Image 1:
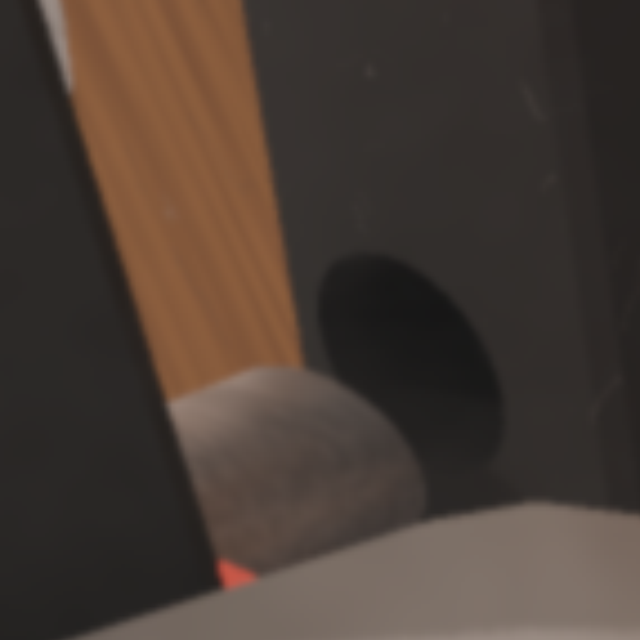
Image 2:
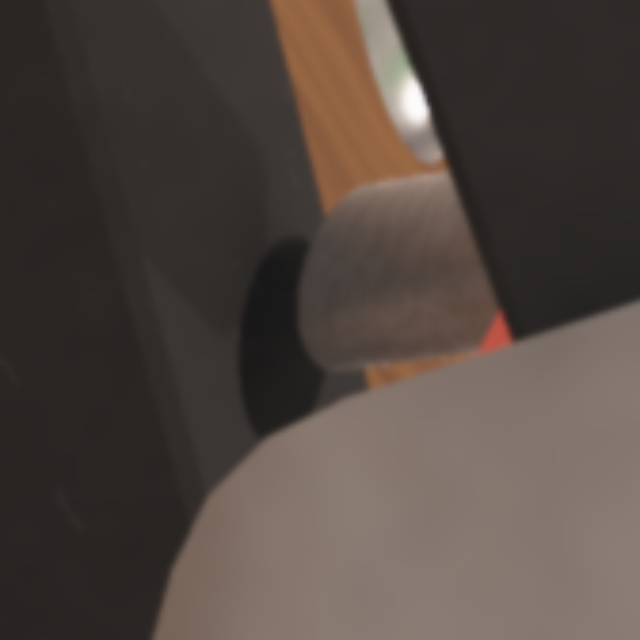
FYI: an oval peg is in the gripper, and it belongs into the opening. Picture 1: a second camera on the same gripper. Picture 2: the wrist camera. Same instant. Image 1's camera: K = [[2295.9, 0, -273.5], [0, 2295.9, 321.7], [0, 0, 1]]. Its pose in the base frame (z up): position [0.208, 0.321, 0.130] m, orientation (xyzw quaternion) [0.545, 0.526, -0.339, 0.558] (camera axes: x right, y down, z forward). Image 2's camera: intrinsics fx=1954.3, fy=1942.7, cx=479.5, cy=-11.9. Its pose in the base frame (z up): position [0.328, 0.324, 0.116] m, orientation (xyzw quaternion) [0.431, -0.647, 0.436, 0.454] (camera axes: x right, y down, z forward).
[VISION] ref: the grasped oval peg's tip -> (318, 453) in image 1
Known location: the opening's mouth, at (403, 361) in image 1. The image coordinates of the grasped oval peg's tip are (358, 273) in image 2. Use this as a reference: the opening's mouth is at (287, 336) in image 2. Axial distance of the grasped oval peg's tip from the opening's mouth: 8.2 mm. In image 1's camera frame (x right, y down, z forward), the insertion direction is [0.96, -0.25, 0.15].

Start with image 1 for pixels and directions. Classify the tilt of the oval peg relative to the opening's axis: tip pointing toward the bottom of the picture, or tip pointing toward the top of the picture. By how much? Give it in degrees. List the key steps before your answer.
Tip at (318, 453)
10 mm back along its center line: (209, 498)
If it were straight, that would be at (198, 486)
The difference has a component of 14.1 px toward the bottom of the picture
At about 13.19 px/mm, that's 14.1 / 13.19 = 1.1 mm
Its rear end leans asin(1.1 / 10) = 6° that way, so its tip points toward the top of the picture
Answer: Up, 6°

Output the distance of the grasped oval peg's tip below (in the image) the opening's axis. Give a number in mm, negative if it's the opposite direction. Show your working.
Tip at (318, 453), opening at (403, 361)
Gap along the axis ≈ 8.2 mm
Pushed straight in, it lands at (415, 425)
Its miss has a component of 65.1 px toward the bottom of the picture
Scale that way ≈ 12.96 px/mm
Offset = 65.1 / 12.96 = 5.0 mm
Answer: 5.0

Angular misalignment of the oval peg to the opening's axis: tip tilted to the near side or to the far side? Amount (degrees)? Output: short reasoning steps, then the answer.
Tip at (318, 453)
10 mm back along its center line: (209, 498)
If it were straight, that would be at (198, 486)
The difference has a component of 5.5 px to the near side
At about 4.24 px/mm, that's 5.5 / 4.24 = 1.3 mm
Its rear end leans asin(1.3 / 10) = 7° that way, so its tip points to the far side
Answer: Far side, 7°

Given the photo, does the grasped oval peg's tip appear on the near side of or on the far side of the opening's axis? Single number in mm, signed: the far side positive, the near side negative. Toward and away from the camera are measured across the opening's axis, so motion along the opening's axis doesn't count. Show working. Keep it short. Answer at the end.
Image 1: tip at (318, 453), opening at (403, 361)
Image 2: tip at (358, 273), opening at (287, 336)
Let g be the gap along the axis, d the offset away from image 1's camera, and s the offset downward in image 1
s ≈ 5.0 mm
In image 1 it looks 8.1 mm out along the axis: 0.91 g + 0.41 d - 0.01 s = 8.1
In image 2 it looks -4.8 mm across the axis (down is positive): -0.66 d - 0.75 s = -4.8
Solving: g = 8.2 mm, d = 1.6 mm
Answer: 1.6
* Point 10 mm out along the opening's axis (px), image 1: (285, 394)
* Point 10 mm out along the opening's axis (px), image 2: (389, 322)
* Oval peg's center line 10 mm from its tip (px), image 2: (456, 259)
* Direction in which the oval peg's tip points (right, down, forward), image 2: [-0.91, 0.19, 0.37]
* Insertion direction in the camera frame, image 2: [-0.96, 0.17, 0.21]
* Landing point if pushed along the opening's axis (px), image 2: (273, 286)

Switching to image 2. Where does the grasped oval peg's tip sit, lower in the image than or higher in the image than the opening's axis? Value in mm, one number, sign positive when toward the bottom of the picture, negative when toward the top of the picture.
-4.8

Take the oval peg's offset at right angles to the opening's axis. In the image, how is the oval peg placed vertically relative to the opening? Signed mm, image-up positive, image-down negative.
+4.8 mm
